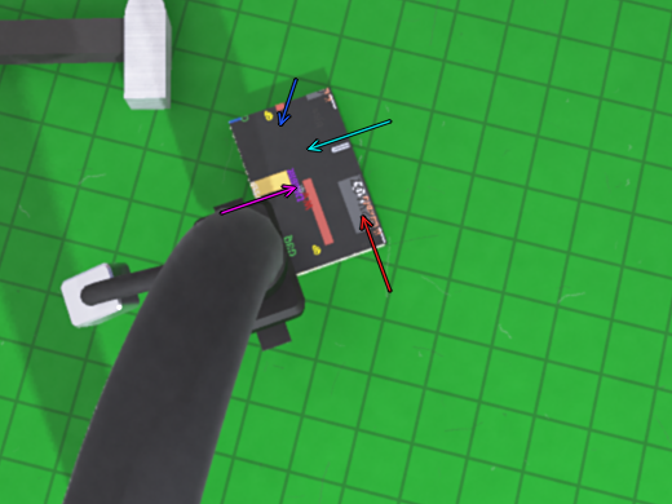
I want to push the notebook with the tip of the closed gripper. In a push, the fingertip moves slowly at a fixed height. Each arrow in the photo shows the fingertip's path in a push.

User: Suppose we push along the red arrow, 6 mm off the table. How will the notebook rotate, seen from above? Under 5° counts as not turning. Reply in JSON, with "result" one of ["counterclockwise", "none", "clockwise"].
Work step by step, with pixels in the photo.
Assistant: The push goes from [389, 290] to [363, 217].
In the photo, it goes mostly up.
The center of mass is at [307, 182].
The push's line passes right of the center of mass.
Pushing up, right of the center of mass, turns it counterclockwise.
Answer: {"result": "counterclockwise"}
